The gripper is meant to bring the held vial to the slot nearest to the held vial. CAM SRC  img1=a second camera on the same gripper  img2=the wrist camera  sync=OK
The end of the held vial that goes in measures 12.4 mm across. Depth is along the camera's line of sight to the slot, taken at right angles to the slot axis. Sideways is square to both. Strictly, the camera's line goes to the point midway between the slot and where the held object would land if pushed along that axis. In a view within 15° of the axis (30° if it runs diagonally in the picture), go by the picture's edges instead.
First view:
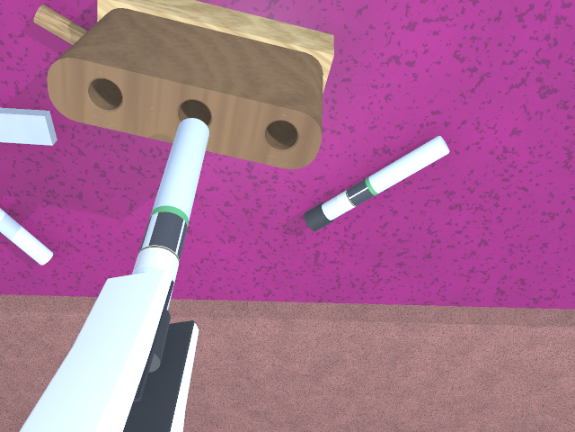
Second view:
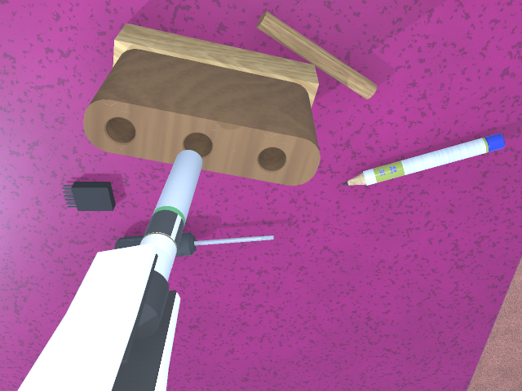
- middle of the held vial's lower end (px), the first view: [194, 129]
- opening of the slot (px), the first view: [194, 116]
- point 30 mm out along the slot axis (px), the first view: [177, 153]
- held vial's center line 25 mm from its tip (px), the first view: [183, 170]
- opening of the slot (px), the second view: [198, 146]
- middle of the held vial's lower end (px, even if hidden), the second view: [189, 161]
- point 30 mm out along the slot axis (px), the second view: [190, 181]
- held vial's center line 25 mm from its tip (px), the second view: [180, 187]
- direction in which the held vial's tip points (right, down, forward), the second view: [0.03, -0.50, 0.87]
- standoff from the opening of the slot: 12.7 mm
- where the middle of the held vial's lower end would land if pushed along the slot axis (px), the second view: [192, 146]
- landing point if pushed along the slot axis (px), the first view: [200, 115]

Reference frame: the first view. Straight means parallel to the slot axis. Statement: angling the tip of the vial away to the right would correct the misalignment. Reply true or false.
true

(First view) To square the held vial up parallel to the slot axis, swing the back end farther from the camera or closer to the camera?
closer

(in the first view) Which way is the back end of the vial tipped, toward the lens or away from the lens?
Away from the lens

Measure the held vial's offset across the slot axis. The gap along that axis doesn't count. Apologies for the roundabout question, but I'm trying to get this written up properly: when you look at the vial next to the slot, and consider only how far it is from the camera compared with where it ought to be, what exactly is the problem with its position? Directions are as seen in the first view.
It's too close to the camera

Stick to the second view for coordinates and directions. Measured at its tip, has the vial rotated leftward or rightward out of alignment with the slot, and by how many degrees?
Rightward, 3°

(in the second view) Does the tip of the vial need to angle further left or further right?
Further left

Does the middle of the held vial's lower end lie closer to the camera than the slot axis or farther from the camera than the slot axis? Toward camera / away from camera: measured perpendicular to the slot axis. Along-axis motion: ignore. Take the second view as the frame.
farther
